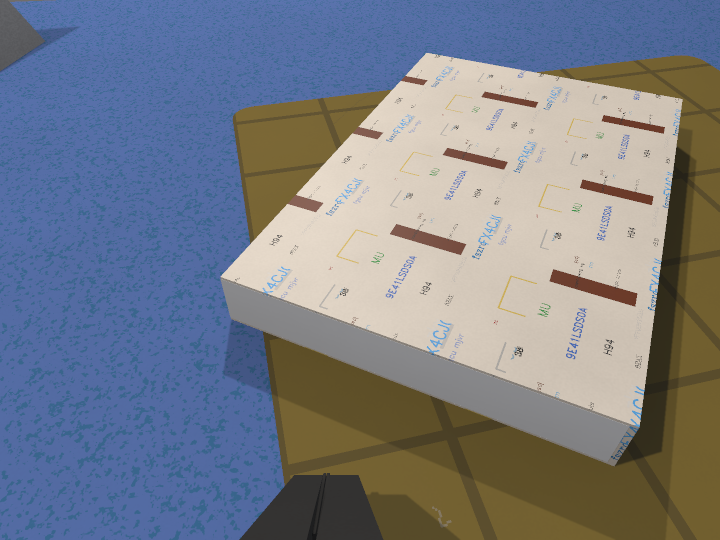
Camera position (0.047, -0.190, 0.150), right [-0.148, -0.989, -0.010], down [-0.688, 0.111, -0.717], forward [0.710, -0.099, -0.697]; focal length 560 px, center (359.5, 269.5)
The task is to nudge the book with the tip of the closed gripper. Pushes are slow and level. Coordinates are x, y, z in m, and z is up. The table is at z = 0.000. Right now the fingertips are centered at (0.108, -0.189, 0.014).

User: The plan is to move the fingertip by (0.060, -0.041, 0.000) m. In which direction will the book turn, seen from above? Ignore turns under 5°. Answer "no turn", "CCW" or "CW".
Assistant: no turn

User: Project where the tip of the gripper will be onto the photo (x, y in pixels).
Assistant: (432, 298)

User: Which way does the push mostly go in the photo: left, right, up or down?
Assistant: up

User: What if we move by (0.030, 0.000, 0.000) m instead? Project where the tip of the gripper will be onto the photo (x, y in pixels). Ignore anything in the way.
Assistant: (315, 392)
